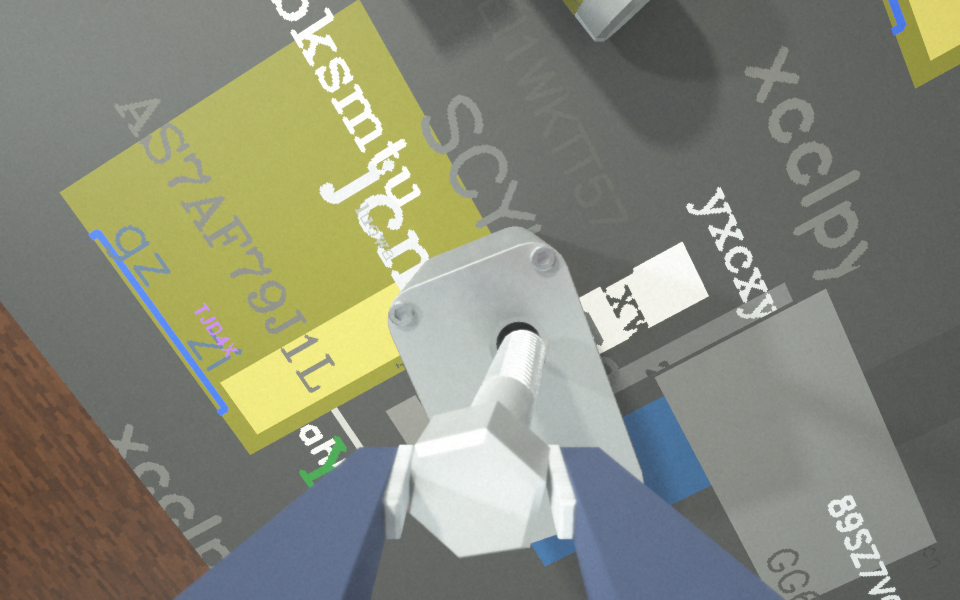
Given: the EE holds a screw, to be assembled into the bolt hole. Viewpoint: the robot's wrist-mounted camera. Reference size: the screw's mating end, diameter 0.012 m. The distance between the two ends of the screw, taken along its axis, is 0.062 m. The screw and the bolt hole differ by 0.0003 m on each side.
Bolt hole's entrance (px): (519,345)
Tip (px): (523,351)
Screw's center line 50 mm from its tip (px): (486,455)
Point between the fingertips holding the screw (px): (479,460)
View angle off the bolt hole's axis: 18.2°
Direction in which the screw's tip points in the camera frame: [0.21, -0.23, 0.95]
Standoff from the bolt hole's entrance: 8.5 mm
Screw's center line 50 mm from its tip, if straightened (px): (551,450)
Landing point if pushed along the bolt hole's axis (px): (520,341)
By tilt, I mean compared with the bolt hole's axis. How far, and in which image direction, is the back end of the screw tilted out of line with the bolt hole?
11.9° to the left
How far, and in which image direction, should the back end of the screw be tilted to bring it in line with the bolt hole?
11.9° to the right
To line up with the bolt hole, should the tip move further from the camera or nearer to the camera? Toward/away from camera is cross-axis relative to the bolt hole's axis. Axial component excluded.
Further
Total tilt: 12.0°
